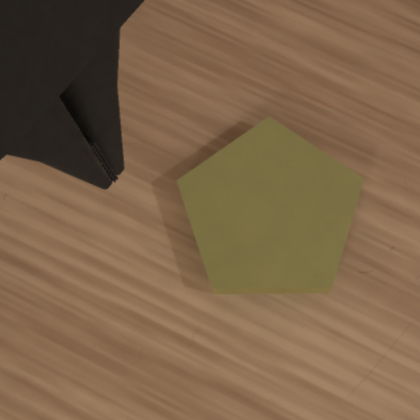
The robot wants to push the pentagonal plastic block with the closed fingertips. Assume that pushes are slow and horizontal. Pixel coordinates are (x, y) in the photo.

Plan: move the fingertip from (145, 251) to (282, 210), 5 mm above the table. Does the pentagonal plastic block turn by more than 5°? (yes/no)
no

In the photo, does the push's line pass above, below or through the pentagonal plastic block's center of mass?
Through it

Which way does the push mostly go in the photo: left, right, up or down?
right
